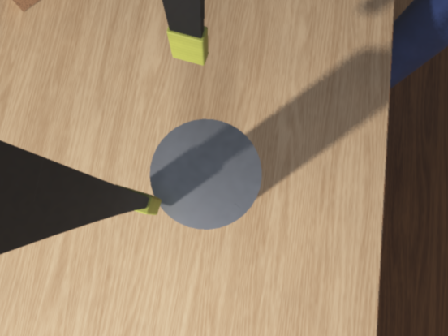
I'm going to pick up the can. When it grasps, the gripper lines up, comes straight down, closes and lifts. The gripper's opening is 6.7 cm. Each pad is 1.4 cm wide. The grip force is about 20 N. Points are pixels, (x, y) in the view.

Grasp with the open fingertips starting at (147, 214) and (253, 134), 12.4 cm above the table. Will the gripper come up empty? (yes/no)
no
